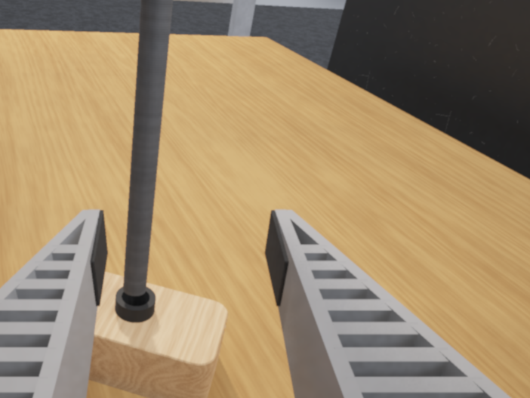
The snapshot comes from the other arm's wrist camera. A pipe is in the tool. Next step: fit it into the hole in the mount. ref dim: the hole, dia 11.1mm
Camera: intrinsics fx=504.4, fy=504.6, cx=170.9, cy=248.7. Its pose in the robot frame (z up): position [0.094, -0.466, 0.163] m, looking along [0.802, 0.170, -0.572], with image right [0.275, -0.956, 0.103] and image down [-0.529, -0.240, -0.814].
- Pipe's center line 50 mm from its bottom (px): [143, 170]
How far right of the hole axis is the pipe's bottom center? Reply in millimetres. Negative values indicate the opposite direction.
-0.7
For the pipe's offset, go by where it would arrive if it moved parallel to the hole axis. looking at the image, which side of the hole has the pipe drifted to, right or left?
left
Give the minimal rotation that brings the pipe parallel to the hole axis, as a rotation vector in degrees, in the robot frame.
[1, -3, 0]
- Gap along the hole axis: 3.7 mm
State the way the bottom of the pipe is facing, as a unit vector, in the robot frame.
[-0.05, -0.02, -1.00]
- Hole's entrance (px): [135, 296]
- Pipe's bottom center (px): [134, 289]
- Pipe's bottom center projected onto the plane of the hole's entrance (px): [133, 296]
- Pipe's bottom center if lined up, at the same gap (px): [136, 289]
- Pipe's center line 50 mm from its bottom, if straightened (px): [143, 173]
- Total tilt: 3°
